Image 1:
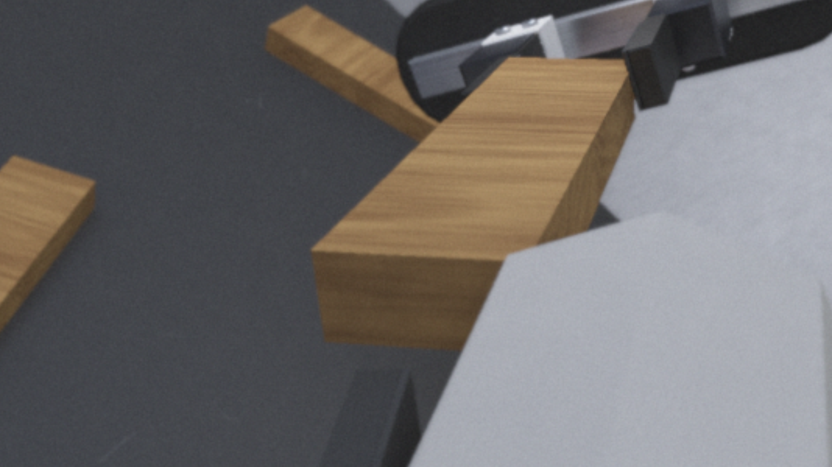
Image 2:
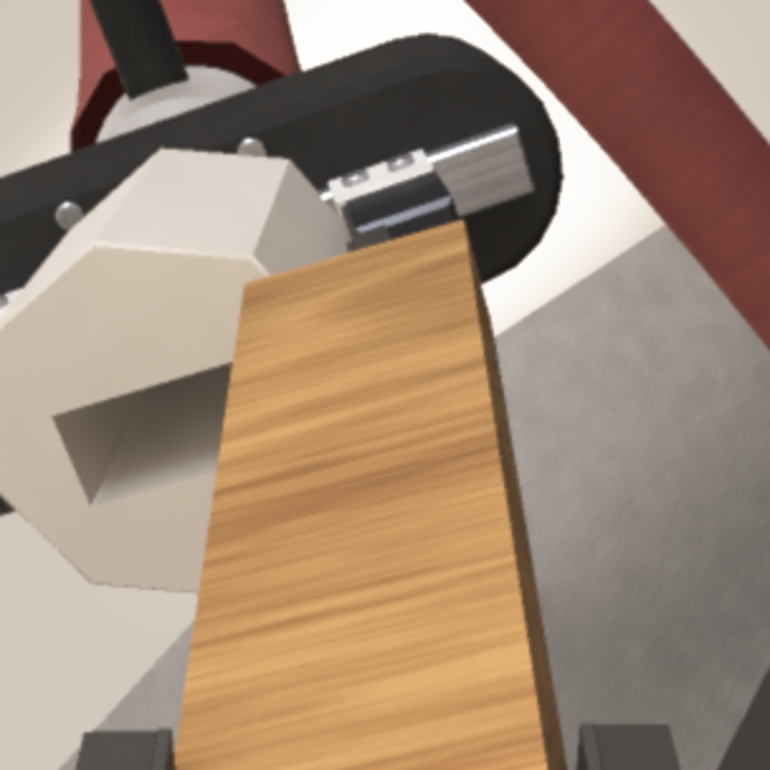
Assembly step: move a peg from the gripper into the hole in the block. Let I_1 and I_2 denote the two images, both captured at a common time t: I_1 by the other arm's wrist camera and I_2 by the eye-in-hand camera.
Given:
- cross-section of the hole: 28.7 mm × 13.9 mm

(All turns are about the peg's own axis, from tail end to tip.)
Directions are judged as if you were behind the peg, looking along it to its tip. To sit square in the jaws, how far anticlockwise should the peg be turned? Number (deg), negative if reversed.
-16.0
